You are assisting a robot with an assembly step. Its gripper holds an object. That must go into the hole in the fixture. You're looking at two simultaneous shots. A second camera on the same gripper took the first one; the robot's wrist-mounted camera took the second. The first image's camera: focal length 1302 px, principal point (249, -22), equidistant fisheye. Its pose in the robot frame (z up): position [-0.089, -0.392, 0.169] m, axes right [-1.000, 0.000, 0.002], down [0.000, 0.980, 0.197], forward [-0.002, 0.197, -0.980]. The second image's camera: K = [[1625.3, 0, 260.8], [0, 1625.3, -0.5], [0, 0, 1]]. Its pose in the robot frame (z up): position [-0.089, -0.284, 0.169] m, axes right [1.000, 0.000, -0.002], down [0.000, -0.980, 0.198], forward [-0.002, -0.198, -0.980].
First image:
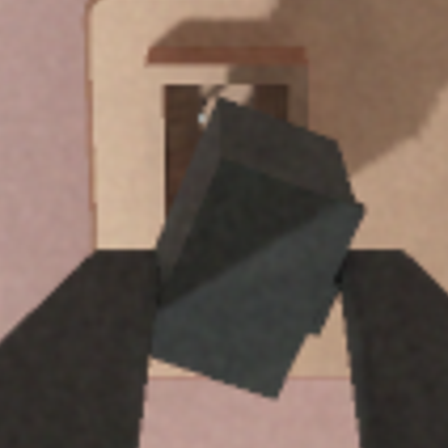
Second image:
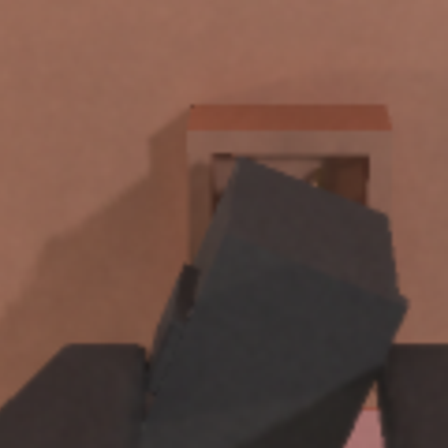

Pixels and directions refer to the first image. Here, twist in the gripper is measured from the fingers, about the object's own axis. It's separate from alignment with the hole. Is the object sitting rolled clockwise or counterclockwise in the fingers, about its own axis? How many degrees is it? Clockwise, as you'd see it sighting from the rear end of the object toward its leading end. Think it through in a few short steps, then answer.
Across its leading end, its midline runs from (183, 176) to (301, 219)
Square in the fingers, that would run from (179, 199) to (306, 197)
So it's rolled about 22° clockwise
Answer: 22° clockwise
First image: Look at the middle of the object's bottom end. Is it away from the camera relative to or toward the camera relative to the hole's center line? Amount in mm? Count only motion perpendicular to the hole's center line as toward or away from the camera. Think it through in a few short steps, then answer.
The first image: leading end at (242, 198), hole at (226, 169)
The second image: leading end at (269, 286), hole at (289, 261)
Let g be the gap along the axis, d the offset away from the first image's camera, and s the offset to the right in the first image
s ≈ 2.0 mm
In the first image it looks 3.2 mm out along the axis: 0.34 g + 0.94 d - 0.02 s = 3.2
In the second image it looks 2.2 mm out along the axis: 0.35 g - 0.93 d - 0.07 s = 2.2
Solving: g = 8.1 mm, d = 0.5 mm
Answer: 0.5 mm away
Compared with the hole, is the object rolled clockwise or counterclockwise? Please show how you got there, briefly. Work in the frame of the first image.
Across its leading end, its midline runs from (183, 176) to (301, 219)
Matched to the hole, that would run from (179, 199) to (306, 197)
So it's rolled about 22° clockwise
Answer: Clockwise
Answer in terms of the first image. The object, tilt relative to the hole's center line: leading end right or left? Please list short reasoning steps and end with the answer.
Leading end at (242, 198)
20 mm back along its center line: (248, 270)
If it were straight, that would be at (242, 269)
The difference has a component of 6.3 px right
At about 10.01 px/mm, that's 6.3 / 10.01 = 0.6 mm
Its rear end leans asin(0.6 / 20) = 2° that way, so its leading end points left
Answer: Left
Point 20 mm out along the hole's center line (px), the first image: (223, 233)
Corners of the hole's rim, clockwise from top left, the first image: (163, 84), (289, 84), (287, 251), (166, 251)
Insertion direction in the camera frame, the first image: [0.00, -0.20, 0.98]
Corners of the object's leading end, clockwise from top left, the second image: (239, 153), (388, 214), (298, 414), (153, 356)
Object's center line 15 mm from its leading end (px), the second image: (264, 353)
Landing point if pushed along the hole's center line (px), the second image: (269, 255)
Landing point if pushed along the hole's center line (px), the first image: (243, 174)
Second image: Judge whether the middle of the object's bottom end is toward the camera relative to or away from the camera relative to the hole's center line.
Toward
